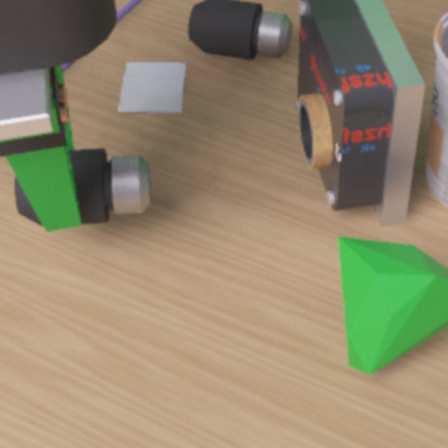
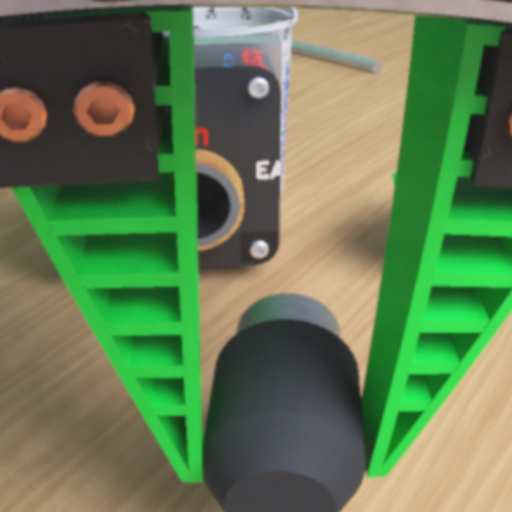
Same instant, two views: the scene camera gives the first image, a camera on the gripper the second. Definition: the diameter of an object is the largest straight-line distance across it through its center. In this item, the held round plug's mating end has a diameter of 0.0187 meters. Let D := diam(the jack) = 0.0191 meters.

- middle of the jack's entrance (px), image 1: (305, 132)
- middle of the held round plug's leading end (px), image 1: (149, 183)
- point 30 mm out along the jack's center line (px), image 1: (220, 143)
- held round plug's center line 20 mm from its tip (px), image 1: (87, 186)
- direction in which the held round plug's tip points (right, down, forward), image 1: [1.00, -0.05, 0.06]
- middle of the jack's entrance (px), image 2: (192, 206)
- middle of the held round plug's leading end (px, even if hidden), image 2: (288, 326)
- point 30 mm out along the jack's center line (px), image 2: (190, 269)
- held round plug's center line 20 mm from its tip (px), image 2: (285, 402)
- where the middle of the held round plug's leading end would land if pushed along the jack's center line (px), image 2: (266, 191)
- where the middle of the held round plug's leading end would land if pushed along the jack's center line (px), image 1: (318, 160)
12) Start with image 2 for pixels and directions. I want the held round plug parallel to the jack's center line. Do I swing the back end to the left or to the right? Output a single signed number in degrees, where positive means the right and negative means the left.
7
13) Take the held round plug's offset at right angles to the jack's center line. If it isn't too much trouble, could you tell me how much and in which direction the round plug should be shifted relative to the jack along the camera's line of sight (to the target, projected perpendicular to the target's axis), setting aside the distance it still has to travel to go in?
2.8 mm away from the camera
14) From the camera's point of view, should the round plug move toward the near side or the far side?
Toward the far side.
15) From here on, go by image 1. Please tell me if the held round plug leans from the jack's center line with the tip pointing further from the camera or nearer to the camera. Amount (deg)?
5° nearer
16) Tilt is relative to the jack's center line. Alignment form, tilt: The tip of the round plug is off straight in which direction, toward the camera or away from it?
The tip is off straight by 5° toward the camera.
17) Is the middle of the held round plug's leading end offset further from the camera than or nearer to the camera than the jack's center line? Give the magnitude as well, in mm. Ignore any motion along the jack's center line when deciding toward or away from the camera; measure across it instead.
15.7 mm nearer
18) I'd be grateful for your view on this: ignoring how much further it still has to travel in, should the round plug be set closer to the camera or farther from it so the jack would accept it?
farther
